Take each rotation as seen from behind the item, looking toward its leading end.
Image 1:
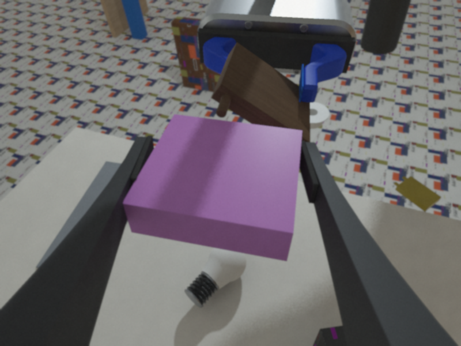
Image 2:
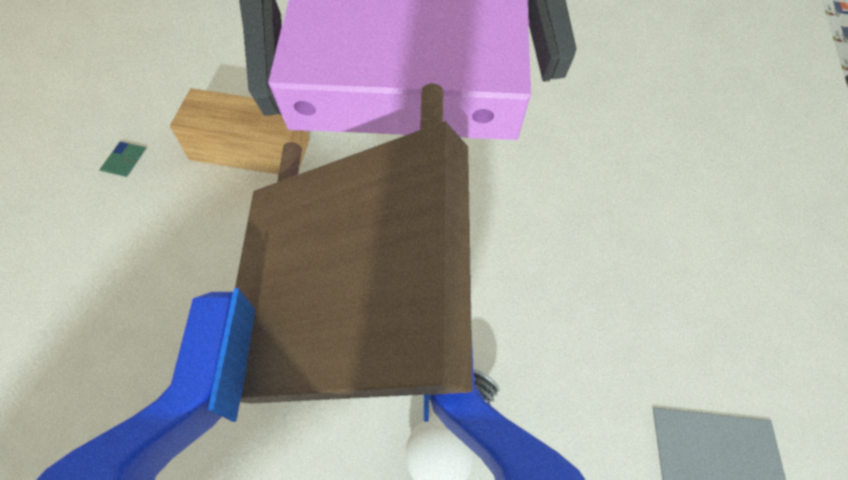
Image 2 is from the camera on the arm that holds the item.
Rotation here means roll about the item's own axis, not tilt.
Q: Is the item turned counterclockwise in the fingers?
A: Yes
